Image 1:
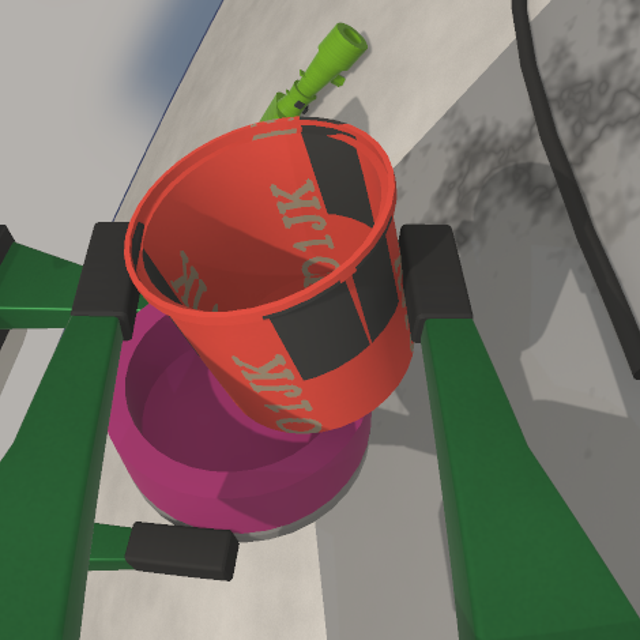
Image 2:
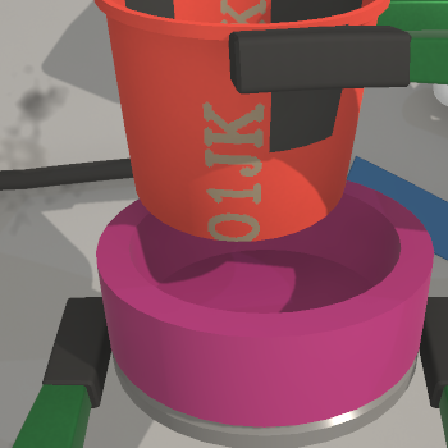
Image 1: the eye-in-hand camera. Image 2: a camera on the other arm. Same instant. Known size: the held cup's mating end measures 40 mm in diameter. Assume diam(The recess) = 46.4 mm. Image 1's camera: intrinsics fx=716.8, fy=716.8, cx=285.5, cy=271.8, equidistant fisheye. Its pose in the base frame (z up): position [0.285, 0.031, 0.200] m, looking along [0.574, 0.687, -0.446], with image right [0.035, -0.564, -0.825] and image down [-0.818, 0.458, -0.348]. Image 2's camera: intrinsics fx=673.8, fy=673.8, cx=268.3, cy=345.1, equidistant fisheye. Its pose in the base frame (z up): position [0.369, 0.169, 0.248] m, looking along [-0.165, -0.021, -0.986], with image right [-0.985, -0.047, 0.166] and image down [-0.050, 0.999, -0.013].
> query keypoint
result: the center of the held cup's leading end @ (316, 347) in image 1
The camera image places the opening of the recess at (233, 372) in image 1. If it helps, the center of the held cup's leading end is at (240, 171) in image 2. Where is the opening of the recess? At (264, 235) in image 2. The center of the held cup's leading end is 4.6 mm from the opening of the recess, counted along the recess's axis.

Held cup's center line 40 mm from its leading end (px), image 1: (253, 204)
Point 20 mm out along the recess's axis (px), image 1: (220, 310)
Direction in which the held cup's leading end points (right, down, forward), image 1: [0.29, 0.66, 0.70]
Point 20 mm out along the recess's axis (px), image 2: (264, 124)
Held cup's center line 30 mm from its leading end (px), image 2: (241, 26)
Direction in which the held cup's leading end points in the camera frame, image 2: [-0.03, 0.63, 0.77]
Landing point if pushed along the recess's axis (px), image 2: (240, 193)
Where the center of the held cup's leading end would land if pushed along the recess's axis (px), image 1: (317, 360)

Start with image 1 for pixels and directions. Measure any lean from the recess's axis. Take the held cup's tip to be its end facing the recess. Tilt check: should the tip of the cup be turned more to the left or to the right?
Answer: left

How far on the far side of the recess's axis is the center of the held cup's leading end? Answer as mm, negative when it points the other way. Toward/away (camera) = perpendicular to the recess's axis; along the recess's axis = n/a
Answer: 0

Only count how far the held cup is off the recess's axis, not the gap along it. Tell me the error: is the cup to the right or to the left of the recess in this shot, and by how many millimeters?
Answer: To the right, 18 millimeters

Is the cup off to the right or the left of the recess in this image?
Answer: The right

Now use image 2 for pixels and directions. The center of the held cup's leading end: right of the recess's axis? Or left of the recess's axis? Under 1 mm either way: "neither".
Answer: Left
